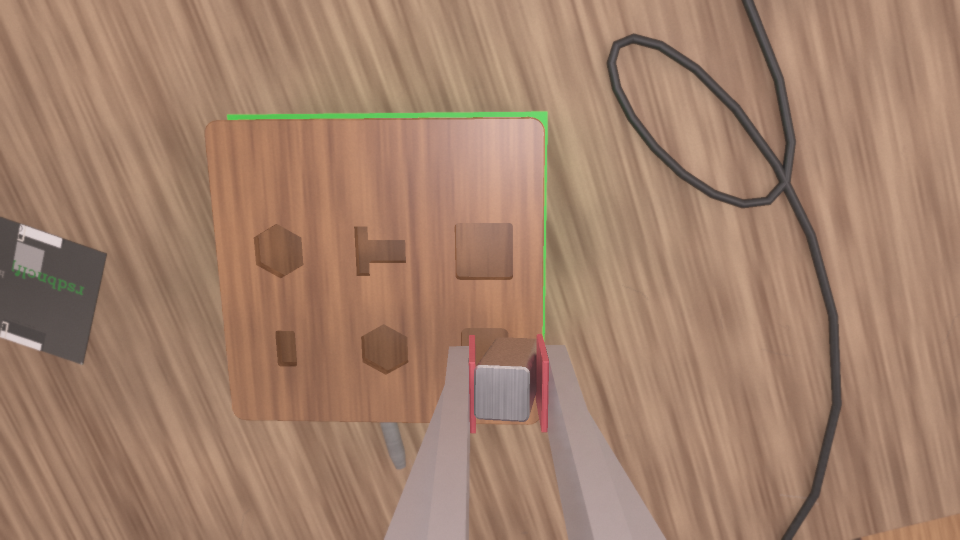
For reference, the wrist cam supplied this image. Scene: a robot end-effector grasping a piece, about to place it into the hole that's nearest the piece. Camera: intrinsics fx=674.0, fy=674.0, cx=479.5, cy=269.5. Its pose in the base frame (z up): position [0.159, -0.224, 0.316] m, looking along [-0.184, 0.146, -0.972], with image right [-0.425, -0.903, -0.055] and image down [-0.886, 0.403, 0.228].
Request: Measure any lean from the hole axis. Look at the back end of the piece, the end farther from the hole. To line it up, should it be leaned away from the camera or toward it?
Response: Away
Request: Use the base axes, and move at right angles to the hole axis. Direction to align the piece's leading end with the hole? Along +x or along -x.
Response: +x
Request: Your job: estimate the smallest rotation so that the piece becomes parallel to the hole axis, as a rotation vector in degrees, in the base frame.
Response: [2, -9, 0]
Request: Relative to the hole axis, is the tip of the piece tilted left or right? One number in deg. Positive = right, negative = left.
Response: 6.7
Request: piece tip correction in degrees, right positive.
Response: -6.7
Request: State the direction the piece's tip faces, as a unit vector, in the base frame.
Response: [-0.16, -0.04, -0.99]
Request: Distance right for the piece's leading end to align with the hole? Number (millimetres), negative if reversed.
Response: -9.7
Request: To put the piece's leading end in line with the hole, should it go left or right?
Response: left
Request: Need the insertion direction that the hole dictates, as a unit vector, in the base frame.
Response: [0.00, 0.00, -1.00]
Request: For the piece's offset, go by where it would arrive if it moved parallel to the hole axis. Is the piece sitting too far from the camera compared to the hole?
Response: No
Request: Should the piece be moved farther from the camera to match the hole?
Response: Yes
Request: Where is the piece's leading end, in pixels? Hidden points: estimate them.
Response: [517, 360]
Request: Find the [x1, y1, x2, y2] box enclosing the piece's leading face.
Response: [496, 338, 538, 382]
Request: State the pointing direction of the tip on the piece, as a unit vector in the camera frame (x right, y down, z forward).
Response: [0.16, -0.10, 0.98]
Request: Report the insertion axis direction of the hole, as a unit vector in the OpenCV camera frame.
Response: [0.05, -0.23, 0.97]
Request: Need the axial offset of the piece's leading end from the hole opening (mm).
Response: 12.2
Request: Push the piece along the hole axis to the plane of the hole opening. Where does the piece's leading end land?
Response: [517, 345]
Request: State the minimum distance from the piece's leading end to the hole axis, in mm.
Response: 10.0
